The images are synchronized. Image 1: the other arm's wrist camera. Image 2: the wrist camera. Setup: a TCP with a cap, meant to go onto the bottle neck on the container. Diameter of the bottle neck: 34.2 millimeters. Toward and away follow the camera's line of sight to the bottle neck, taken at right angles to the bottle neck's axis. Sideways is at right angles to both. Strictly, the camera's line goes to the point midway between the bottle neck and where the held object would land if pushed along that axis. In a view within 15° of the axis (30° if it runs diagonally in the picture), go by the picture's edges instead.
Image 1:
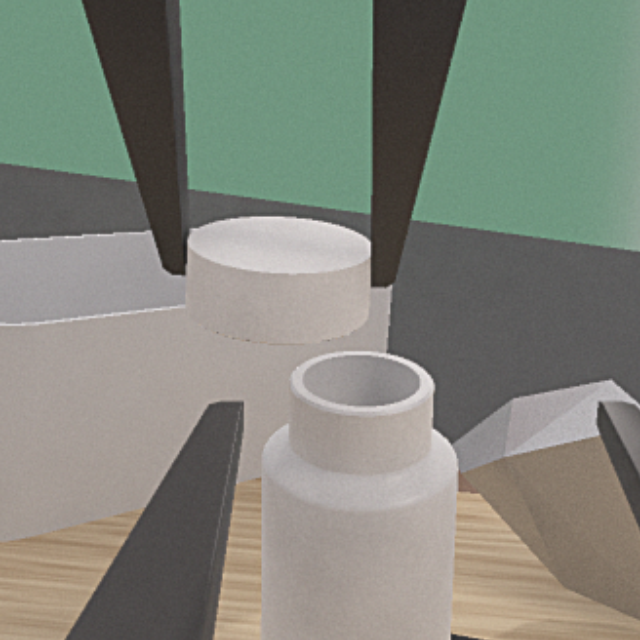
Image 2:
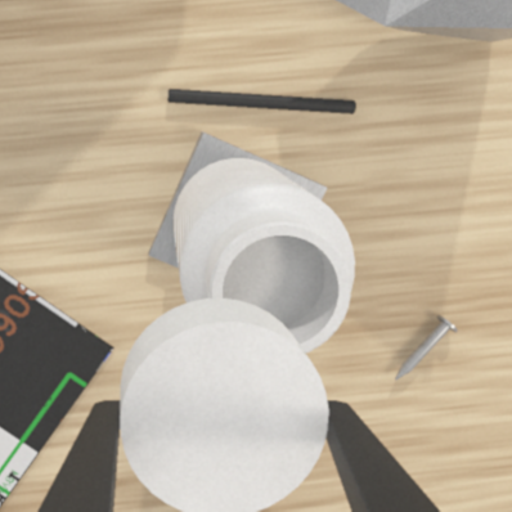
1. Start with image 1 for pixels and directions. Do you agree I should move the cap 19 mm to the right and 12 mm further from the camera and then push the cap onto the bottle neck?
Not yet. Swing the cap's back end 3° to the left, pivoting on its leading end. Then make that move, and guide it straight on.
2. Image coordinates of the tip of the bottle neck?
(361, 379)
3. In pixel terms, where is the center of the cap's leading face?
(277, 307)
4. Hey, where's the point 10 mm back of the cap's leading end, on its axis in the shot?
(280, 263)
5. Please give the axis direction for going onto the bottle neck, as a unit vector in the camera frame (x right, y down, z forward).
[-0.02, 0.98, 0.18]
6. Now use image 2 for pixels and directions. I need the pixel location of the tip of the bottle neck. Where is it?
(280, 292)
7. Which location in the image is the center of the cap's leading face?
(214, 388)
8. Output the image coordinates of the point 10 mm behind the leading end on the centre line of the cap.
(221, 410)
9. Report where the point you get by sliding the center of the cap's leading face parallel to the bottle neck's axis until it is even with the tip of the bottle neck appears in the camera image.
(207, 349)
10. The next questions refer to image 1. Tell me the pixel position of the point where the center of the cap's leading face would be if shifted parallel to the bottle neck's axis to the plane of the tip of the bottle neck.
(276, 401)
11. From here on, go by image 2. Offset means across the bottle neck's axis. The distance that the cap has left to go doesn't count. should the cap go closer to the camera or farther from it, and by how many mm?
closer to the camera, 7 mm
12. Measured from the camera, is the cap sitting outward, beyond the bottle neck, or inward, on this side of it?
Outward
